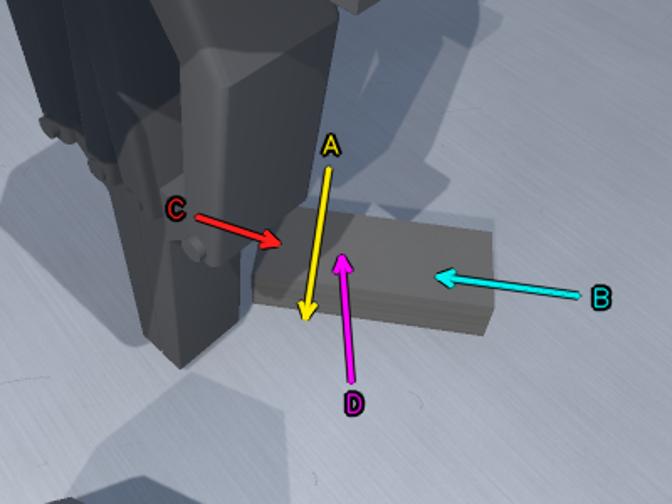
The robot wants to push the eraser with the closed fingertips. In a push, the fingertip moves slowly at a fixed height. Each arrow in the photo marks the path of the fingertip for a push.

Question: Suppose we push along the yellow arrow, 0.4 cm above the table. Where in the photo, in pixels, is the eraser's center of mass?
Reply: (372, 267)

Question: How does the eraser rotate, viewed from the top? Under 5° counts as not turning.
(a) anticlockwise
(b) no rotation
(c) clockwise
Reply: a
